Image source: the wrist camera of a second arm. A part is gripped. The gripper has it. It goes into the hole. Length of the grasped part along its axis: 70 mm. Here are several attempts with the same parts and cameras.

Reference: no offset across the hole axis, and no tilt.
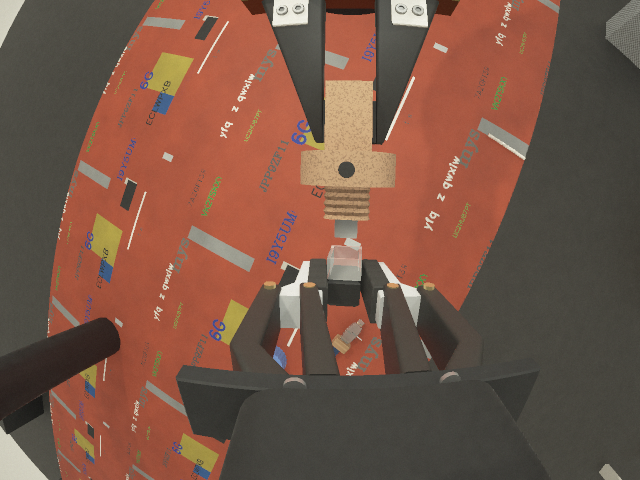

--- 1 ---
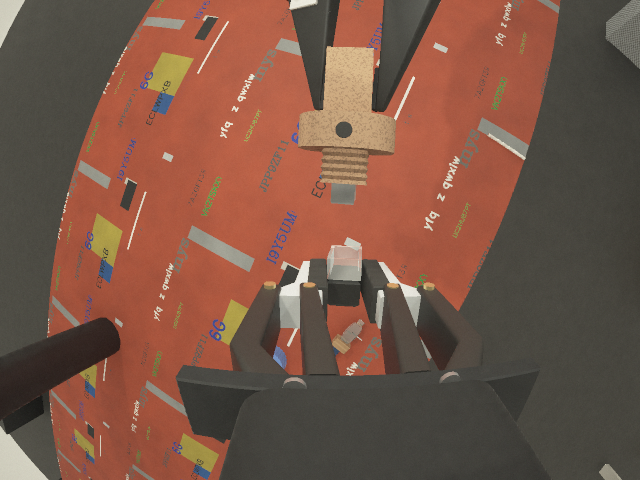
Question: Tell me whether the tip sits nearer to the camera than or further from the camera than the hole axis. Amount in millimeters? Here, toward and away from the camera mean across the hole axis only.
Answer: Nearer, 1.7 mm
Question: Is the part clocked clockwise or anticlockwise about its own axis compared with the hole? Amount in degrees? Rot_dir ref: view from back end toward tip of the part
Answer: Clockwise, 2°
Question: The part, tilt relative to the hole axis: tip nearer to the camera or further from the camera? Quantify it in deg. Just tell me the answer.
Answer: 0°
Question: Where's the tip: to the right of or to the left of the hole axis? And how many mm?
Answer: Left, 1.8 mm
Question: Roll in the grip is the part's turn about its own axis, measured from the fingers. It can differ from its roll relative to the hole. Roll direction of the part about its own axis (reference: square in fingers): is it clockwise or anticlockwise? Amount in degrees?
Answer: Anticlockwise, 24°
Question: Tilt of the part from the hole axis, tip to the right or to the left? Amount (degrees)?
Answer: Left, 2°
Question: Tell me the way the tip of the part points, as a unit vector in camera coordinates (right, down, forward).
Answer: [-0.05, 0.97, 0.23]

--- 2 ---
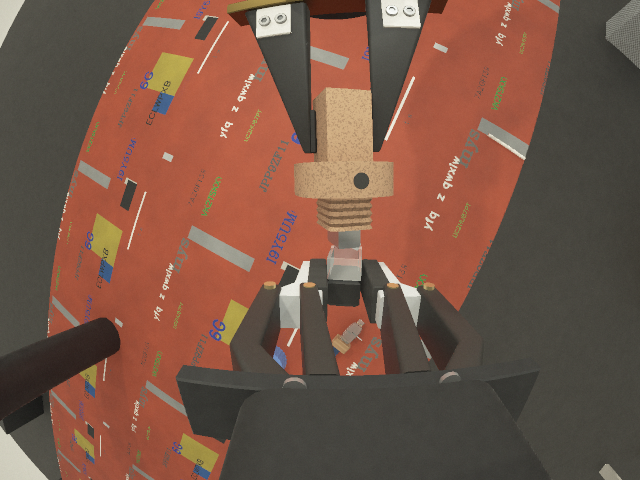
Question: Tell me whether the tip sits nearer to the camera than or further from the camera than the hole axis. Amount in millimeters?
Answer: Nearer, 2.2 mm
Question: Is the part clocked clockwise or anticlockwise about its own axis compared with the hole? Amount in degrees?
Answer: Anticlockwise, 21°
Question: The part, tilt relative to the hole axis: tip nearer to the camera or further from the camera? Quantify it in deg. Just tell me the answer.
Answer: 0°
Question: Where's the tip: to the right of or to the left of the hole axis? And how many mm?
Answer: Left, 1.4 mm
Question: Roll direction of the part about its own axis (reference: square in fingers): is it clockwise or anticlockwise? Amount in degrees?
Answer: Anticlockwise, 23°
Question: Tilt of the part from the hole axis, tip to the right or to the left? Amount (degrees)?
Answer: Right, 3°
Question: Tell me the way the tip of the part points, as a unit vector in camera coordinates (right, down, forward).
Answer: [0.03, 0.97, 0.22]

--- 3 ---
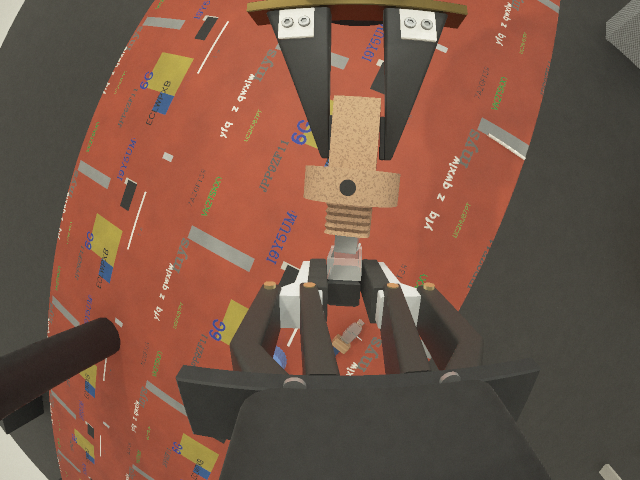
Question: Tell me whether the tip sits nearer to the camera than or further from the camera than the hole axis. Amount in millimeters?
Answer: 0.0 mm
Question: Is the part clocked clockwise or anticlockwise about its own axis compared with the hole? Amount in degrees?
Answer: Clockwise, 4°
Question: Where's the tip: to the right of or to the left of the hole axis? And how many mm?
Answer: Right, 0.5 mm
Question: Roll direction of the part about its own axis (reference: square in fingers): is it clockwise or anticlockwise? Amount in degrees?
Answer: Clockwise, 4°
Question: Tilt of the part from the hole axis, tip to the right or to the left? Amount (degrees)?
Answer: Left, 3°
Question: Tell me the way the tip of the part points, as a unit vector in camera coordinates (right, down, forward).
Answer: [-0.07, 0.97, 0.23]

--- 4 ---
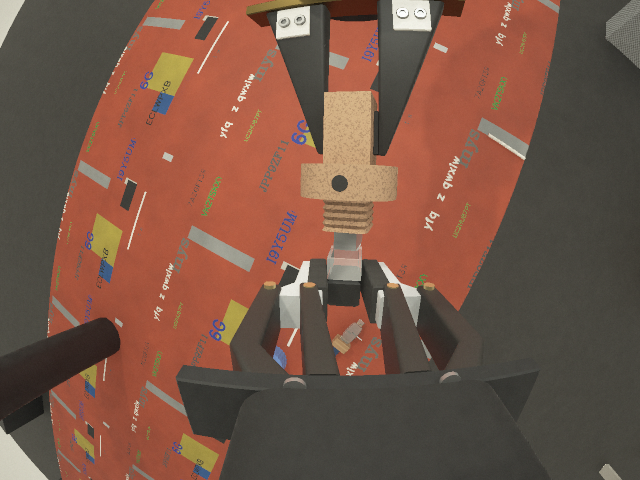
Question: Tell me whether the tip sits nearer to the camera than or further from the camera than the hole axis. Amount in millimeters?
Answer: Nearer, 1.3 mm
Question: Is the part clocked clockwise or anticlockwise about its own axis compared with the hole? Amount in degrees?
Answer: Clockwise, 9°
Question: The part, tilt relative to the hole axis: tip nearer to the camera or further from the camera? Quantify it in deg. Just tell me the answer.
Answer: 0°
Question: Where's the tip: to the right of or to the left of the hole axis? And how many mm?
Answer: Right, 1.2 mm
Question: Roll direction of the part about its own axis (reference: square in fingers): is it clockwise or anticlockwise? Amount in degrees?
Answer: 0°
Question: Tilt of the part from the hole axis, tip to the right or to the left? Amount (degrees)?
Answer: 0°
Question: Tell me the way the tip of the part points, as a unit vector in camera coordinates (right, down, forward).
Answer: [-0.02, 0.97, 0.23]

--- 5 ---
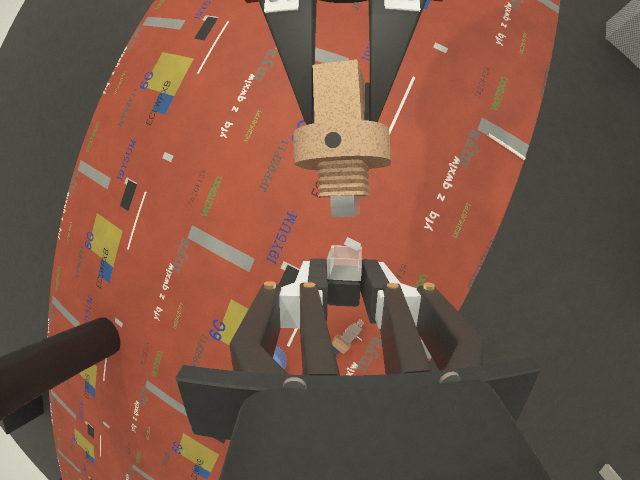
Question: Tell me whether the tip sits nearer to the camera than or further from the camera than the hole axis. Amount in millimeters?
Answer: Nearer, 4.4 mm
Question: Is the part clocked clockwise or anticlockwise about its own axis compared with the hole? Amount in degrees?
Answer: Clockwise, 8°
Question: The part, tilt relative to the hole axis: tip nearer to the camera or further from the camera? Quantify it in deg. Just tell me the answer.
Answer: Nearer, 6°
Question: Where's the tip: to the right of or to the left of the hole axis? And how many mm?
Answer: Left, 0.3 mm
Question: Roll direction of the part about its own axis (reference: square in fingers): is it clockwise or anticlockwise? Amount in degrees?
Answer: Clockwise, 8°
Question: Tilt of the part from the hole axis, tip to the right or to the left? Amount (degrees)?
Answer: Right, 4°
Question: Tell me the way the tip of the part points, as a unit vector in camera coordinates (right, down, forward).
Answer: [0.04, 0.99, 0.11]

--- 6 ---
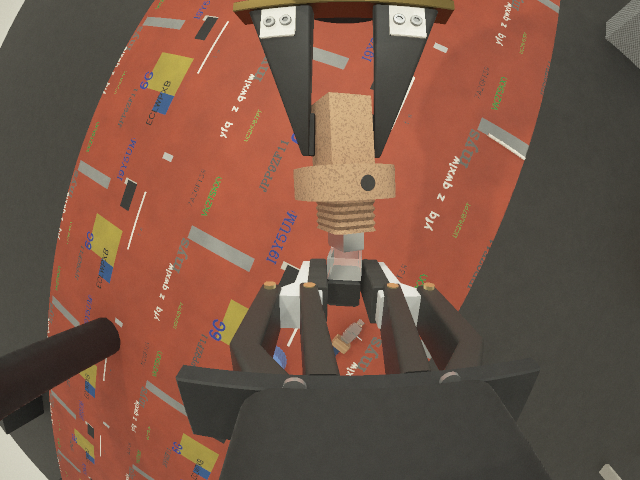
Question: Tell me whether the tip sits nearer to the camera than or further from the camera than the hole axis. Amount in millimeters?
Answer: Nearer, 2.0 mm
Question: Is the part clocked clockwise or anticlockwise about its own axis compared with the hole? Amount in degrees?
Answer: Anticlockwise, 27°
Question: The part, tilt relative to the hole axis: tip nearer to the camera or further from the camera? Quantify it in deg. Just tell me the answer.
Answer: Nearer, 2°
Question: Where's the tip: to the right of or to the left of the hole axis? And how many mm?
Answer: Left, 0.2 mm
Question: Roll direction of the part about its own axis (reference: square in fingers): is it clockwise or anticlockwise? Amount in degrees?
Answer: Anticlockwise, 27°
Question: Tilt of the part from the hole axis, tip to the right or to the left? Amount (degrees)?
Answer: Right, 4°
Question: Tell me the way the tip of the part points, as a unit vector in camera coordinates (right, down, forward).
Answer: [0.05, 0.98, 0.18]

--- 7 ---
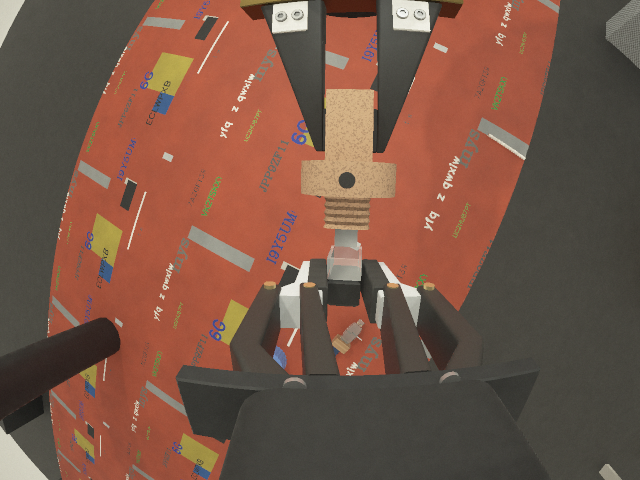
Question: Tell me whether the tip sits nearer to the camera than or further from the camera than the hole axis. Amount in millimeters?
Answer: Nearer, 0.1 mm
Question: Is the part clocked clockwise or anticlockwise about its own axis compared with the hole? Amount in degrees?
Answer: 0°
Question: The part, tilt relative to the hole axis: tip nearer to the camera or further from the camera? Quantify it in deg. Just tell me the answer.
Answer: 0°
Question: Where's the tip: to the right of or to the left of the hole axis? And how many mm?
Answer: Right, 0.2 mm
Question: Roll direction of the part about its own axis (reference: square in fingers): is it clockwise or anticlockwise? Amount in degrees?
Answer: Anticlockwise, 2°
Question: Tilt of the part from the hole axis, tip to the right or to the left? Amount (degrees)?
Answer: 0°
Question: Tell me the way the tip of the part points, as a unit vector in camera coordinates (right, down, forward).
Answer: [-0.02, 0.97, 0.23]
